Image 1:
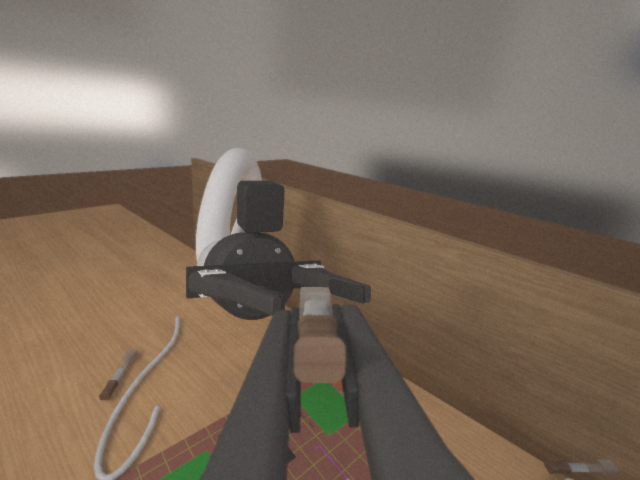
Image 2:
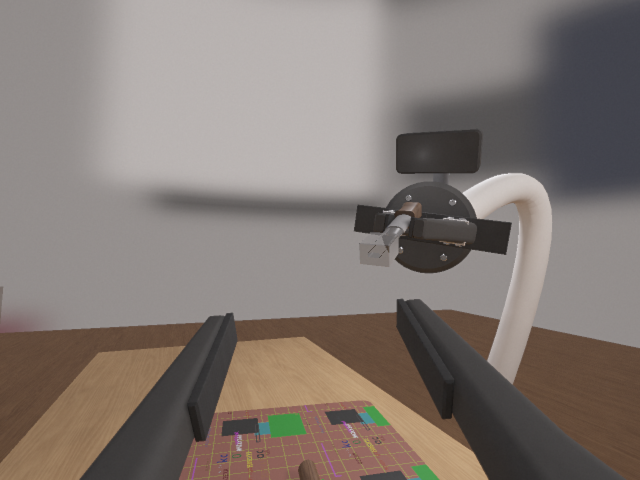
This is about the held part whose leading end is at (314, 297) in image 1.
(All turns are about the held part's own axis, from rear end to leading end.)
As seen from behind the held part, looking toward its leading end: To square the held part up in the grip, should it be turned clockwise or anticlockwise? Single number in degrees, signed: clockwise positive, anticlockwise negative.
-5
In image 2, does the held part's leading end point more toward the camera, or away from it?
toward
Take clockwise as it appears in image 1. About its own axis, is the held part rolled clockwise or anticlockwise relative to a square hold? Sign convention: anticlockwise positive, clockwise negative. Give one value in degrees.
-5
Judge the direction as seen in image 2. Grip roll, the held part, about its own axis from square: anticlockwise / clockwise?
anticlockwise
